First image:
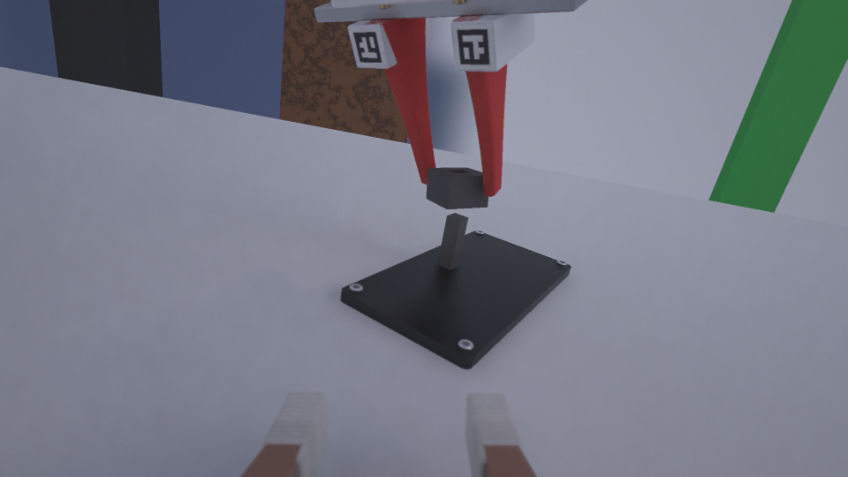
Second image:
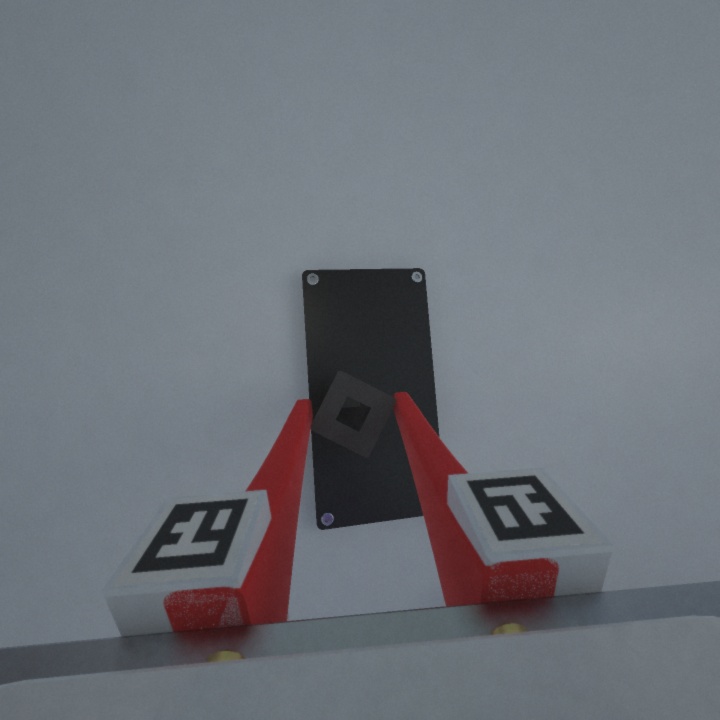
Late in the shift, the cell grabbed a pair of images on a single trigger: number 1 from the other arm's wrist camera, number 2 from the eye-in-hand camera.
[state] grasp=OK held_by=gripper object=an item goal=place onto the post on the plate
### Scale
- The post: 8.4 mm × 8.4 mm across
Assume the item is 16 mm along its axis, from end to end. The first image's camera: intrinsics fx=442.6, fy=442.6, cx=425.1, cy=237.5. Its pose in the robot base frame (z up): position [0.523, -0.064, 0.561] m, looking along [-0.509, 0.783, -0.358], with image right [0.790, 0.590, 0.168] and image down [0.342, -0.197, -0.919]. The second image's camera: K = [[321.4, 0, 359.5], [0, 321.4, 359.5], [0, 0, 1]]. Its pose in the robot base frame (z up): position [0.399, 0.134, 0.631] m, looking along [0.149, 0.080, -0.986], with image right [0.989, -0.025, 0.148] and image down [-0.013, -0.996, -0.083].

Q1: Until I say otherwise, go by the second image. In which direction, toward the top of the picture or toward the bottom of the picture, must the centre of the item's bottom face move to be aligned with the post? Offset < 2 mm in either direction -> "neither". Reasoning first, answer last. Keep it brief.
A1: Leading end at (353, 410), post at (350, 397)
Gap along the axis ≈ 8.2 mm
Pushed straight on, it lands at (350, 408)
Its miss has a component of 11.3 px toward the bottom of the picture
Scale that way ≈ 2.33 px/mm
Offset = 11.3 / 2.33 = 4.8 mm
Final answer: up
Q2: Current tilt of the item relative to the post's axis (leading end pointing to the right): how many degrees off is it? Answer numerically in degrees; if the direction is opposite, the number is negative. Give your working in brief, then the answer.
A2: Leading end at (353, 410)
10 mm back along its center line: (353, 412)
If it were straight, that would be at (356, 411)
The difference has a component of 3.2 px to the left
At about 2.63 px/mm, that's 3.2 / 2.63 = 1.2 mm
Its tail end leans asin(1.2 / 10) = 7° that way, so its leading end points to the right
Final answer: 7
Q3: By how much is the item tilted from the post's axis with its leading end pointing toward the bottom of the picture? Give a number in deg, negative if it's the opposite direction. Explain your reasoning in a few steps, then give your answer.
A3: Leading end at (353, 410)
10 mm back along its center line: (353, 412)
If it were straight, that would be at (356, 411)
The difference has a component of 0.4 px toward the bottom of the picture
At about 2.68 px/mm, that's 0.4 / 2.68 = 0.1 mm
Its tail end leans asin(0.1 / 10) = 1° that way, so its leading end points toward the top of the picture
Final answer: -1
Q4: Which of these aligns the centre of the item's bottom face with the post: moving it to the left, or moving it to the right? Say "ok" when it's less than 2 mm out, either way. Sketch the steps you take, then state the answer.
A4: Leading end at (353, 410), post at (350, 397)
Gap along the axis ≈ 8.2 mm
Pushed straight on, it lands at (350, 408)
Its miss has a component of 0.7 px to the right
Scale that way ≈ 2.29 px/mm
Offset = 0.7 / 2.29 = 0.3 mm
Final answer: ok
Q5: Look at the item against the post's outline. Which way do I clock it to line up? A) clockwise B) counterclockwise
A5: B
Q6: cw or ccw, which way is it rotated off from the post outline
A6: cw
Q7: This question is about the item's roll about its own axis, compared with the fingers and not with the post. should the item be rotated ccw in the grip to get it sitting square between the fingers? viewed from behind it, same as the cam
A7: yes
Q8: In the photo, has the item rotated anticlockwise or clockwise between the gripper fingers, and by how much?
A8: It has rotated 31° clockwise between the fingers.
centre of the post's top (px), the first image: (457, 216)
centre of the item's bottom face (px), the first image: (456, 202)
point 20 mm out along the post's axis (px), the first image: (465, 179)
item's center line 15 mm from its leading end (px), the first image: (458, 173)
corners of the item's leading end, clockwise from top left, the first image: (425, 198), (464, 196), (488, 207), (446, 209)
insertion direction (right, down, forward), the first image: [-0.17, 0.92, 0.36]
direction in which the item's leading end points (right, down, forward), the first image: [-0.06, 0.95, 0.30]
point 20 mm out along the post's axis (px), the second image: (356, 399)
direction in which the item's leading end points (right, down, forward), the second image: [-0.03, 0.07, 1.00]
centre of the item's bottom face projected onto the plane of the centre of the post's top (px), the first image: (453, 218)
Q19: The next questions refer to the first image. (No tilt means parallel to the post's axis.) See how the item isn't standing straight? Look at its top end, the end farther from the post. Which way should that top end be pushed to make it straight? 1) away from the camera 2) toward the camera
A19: 2
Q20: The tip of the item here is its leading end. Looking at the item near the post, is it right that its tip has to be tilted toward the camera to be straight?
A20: No
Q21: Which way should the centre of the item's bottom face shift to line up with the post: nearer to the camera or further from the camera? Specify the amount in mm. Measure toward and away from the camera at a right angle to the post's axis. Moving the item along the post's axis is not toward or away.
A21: further, 4.3 mm
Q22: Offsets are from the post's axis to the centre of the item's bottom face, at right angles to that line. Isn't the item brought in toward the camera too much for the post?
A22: Yes
